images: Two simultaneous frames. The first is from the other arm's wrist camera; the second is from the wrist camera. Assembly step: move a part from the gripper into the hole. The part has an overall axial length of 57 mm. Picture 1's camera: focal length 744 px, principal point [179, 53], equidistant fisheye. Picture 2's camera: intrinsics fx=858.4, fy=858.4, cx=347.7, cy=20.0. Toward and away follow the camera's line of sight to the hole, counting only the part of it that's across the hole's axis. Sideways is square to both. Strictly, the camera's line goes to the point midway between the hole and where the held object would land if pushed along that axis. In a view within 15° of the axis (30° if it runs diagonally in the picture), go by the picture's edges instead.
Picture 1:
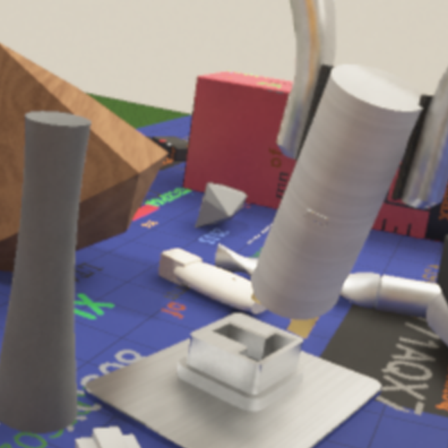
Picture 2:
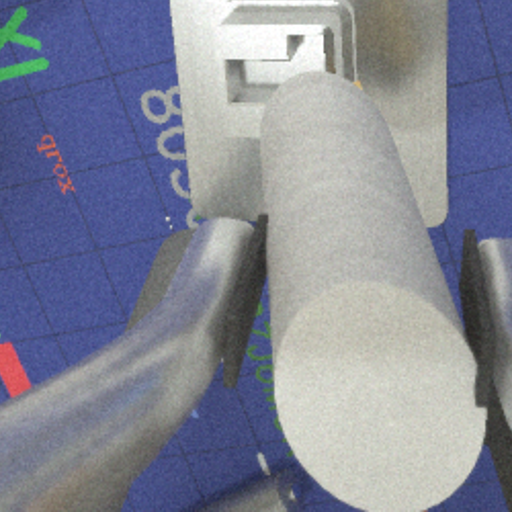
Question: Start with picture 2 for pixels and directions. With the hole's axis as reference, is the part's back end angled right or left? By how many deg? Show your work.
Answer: Tip at [325, 137]
50 mm back along its center line: [372, 358]
If it were straight, that would be at [248, 342]
The difference has a component of 119.8 px right
At about 9.53 px/mm, that's 119.8 / 9.53 = 12.6 mm
Its back end leans asin(12.6 / 50) = 15° that way, so its tip points left
Answer: 15° right

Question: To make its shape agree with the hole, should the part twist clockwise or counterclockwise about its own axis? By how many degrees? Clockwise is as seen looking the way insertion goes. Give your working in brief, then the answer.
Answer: Across its tip, its midline runs from [280, 152] to [370, 122]
Matched to the hole, that would run from [278, 141] to [372, 132]
So it's rolled about 15° counterclockwise
Answer: 15° clockwise

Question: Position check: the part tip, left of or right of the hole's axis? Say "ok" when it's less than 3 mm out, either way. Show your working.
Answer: Tip at [325, 137], hole at [276, 83]
Gap along the axis ≈ 13.1 mm
Pushed straight in, it lands at [337, 105]
Its miss has a component of 64.7 px right
Scale that way ≈ 5.74 px/mm
Offset = 64.7 / 5.74 = 11.3 mm
Answer: Right
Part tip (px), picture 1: [285, 308]
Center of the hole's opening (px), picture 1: [248, 337]
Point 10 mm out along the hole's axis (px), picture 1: [254, 301]
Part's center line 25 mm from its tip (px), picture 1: [325, 218]
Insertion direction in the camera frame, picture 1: [-0.13, 0.99, 0.09]
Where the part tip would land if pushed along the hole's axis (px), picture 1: [275, 357]
